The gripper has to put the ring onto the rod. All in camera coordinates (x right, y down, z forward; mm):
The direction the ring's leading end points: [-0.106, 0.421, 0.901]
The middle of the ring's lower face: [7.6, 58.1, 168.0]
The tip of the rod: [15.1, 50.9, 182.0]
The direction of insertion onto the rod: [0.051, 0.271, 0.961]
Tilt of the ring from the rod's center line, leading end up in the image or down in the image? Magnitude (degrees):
down, 9 degrees
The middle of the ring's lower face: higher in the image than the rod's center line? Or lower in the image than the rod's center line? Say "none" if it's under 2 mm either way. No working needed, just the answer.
lower
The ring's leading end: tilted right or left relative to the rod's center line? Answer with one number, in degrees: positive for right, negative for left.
-9
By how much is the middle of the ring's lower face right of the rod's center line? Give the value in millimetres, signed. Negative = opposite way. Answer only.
-7.0
